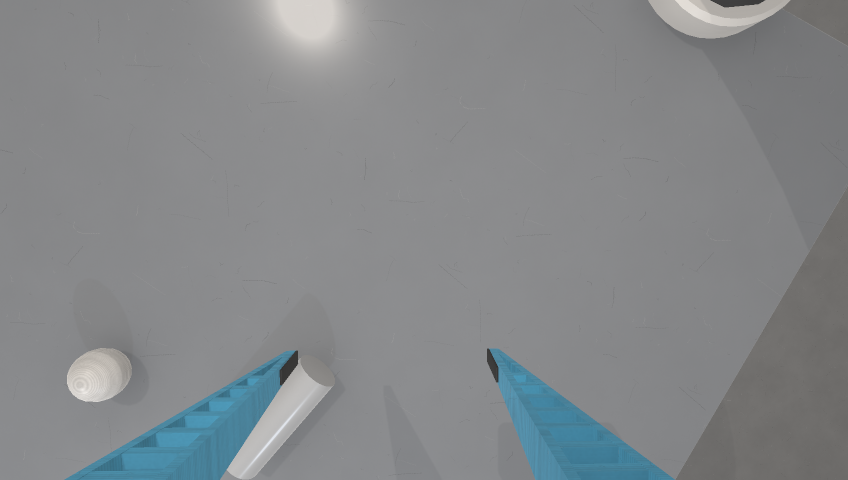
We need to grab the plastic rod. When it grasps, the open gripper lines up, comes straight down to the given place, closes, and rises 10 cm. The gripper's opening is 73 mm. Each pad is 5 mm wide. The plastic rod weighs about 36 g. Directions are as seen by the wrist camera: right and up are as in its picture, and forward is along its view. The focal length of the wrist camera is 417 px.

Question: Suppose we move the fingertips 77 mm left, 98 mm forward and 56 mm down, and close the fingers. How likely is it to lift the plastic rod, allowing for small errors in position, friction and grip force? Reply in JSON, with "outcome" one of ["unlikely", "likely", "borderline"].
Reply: {"outcome": "likely"}

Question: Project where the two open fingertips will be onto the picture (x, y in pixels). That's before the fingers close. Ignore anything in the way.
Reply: [221, 403] and [339, 401]
